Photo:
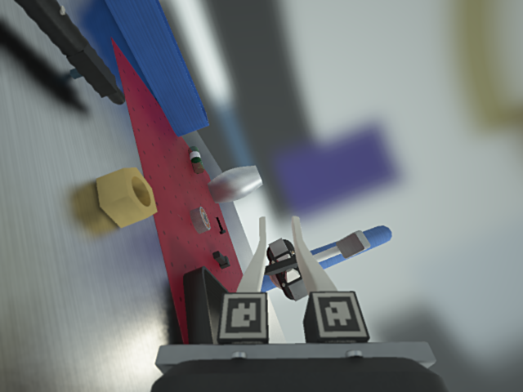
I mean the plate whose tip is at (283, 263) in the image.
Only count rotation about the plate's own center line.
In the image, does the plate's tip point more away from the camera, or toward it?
Toward
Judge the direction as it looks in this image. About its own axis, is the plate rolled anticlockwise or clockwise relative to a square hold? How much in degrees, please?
7° clockwise
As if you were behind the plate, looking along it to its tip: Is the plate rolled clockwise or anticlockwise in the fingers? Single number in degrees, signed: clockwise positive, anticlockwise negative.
-7
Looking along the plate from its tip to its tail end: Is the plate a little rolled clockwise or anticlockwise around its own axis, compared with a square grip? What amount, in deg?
7° clockwise
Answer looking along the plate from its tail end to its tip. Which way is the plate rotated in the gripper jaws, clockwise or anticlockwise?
Anticlockwise
